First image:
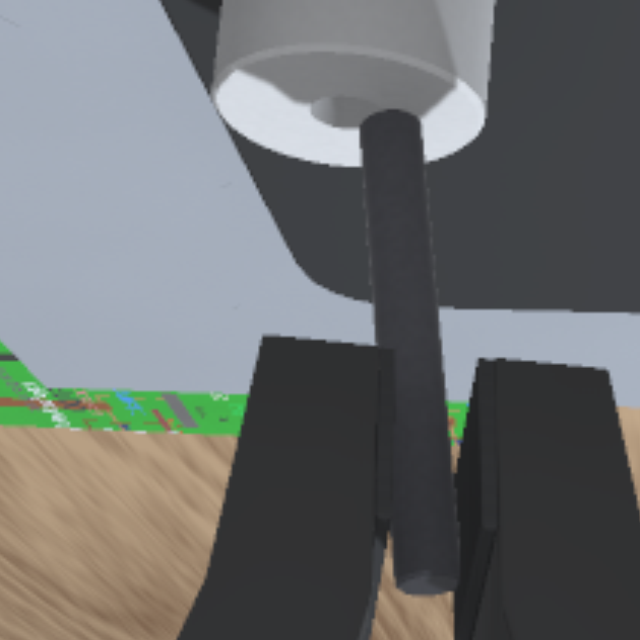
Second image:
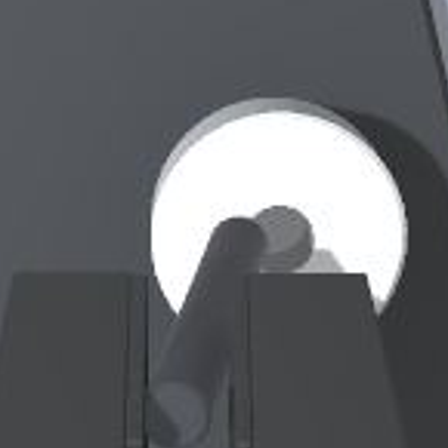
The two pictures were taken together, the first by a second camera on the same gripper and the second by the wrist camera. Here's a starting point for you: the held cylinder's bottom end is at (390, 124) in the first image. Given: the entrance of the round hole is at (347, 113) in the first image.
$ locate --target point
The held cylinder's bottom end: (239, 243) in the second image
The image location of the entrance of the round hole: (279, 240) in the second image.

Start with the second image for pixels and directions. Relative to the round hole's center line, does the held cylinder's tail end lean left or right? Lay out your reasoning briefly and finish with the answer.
Tip at (239, 243)
30 mm back along its center line: (184, 389)
If it were straight, that would be at (255, 331)
The difference has a component of 69.7 px left
At about 16.11 px/mm, that's 69.7 / 16.11 = 4.3 mm
Its tail end leans asin(4.3 / 30) = 8° that way, so its tip points right
=> left

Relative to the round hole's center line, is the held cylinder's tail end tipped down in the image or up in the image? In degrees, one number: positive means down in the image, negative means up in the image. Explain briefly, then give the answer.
Tip at (239, 243)
30 mm back along its center line: (184, 389)
If it were straight, that would be at (255, 331)
The difference has a component of 61.2 px down in the image
At about 15.55 px/mm, that's 61.2 / 15.55 = 3.9 mm
Its tail end leans asin(3.9 / 30) = 7° that way, so its tip points up in the image
=> +7
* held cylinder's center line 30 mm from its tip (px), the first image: (423, 519)
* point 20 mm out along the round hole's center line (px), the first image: (321, 381)
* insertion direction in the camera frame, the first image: [0.09, -0.96, 0.27]
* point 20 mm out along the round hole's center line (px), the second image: (294, 294)
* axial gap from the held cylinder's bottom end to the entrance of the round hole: 0.5 mm
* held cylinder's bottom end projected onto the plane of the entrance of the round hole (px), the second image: (239, 242)
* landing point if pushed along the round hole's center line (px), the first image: (390, 117)

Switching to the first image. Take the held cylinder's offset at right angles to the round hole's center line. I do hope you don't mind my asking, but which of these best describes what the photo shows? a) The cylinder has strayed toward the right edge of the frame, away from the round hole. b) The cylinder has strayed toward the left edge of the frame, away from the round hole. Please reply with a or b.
a

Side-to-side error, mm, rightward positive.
3.0 mm
